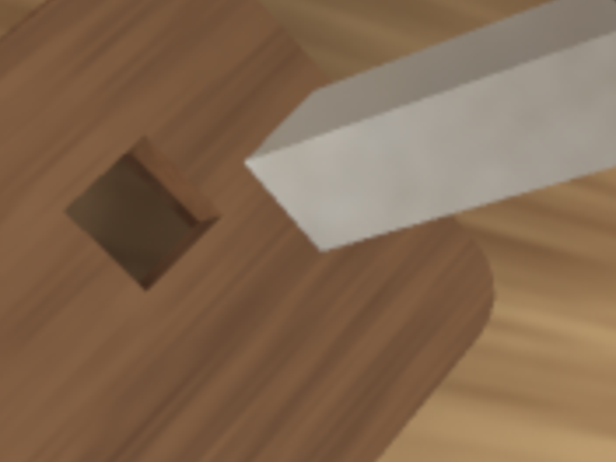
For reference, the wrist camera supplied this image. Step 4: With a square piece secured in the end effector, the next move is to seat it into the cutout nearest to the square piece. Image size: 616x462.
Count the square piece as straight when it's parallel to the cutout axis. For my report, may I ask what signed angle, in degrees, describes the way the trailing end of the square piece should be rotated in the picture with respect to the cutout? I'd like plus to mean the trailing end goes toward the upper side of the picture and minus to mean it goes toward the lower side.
-2°
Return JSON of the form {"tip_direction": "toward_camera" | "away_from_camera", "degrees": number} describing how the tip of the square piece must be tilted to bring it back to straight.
{"tip_direction": "away_from_camera", "degrees": 10}
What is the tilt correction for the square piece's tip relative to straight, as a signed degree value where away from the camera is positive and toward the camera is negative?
+10°
